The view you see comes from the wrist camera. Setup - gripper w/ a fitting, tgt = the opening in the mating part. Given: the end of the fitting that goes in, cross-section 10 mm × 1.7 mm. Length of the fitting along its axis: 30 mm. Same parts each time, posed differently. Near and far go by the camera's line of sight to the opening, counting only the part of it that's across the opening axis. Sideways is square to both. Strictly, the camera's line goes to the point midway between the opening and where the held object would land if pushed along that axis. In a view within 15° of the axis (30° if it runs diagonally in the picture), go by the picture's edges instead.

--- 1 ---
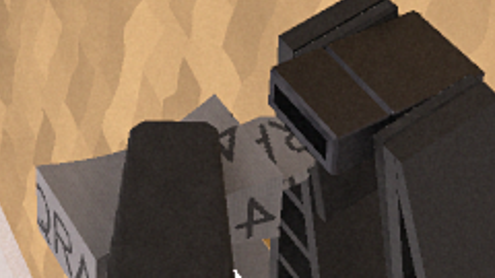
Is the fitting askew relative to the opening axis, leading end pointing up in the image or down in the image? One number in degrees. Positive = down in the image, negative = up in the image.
0

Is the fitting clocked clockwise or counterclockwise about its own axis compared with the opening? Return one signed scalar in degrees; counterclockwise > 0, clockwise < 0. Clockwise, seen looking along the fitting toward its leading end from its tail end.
0

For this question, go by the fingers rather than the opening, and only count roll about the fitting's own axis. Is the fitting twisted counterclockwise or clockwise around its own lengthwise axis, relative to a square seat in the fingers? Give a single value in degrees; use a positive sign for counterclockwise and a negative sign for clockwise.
0

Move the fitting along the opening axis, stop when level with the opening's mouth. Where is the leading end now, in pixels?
(309, 135)

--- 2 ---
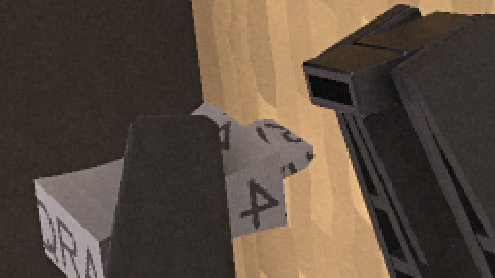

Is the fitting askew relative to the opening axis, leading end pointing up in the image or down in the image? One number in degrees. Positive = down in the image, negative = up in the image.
-4

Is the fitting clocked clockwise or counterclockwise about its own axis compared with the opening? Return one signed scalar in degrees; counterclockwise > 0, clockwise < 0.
-18

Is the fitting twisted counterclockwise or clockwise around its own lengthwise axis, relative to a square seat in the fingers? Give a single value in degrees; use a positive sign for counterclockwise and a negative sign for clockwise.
14

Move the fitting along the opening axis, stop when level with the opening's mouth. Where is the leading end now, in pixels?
(377, 103)

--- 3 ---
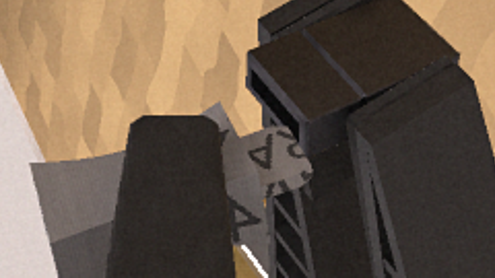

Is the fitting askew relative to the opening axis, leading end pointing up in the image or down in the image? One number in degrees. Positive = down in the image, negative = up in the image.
5

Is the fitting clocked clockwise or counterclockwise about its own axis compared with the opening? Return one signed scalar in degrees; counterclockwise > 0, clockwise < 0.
13

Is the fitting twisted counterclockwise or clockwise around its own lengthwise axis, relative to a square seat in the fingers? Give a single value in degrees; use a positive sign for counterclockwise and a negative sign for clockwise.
11

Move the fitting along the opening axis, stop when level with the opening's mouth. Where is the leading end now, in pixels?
(314, 143)

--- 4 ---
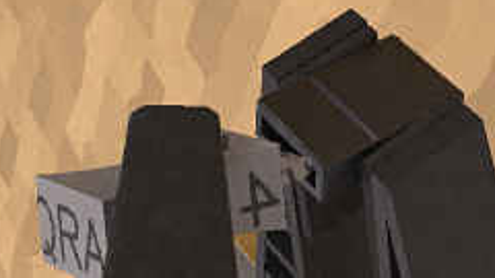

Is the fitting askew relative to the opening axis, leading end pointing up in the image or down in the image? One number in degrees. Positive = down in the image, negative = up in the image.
7

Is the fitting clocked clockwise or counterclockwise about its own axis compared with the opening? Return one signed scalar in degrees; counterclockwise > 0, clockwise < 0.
28

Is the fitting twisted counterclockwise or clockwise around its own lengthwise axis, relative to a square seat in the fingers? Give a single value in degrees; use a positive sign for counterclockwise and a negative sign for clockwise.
28

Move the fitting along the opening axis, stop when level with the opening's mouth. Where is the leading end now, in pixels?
(303, 151)

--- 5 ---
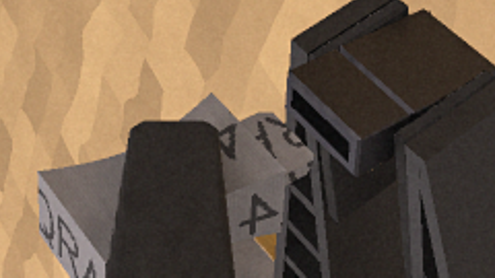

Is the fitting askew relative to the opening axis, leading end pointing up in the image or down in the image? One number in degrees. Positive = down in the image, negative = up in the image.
0

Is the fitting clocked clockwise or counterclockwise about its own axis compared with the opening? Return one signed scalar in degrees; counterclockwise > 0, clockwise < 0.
0

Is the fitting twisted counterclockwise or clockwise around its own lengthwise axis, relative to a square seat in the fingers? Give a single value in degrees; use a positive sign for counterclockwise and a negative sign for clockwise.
0

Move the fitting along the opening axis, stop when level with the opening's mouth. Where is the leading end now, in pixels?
(319, 123)

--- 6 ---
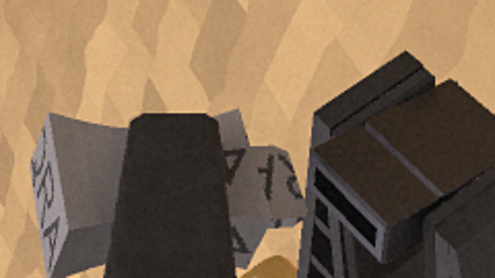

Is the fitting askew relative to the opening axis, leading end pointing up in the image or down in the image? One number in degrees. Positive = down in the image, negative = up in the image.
21

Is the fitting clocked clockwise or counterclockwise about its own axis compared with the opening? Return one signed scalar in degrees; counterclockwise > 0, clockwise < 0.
-12

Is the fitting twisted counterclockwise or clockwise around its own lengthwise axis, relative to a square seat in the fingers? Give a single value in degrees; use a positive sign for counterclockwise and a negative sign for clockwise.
-10

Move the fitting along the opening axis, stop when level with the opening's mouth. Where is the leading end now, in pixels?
(316, 174)
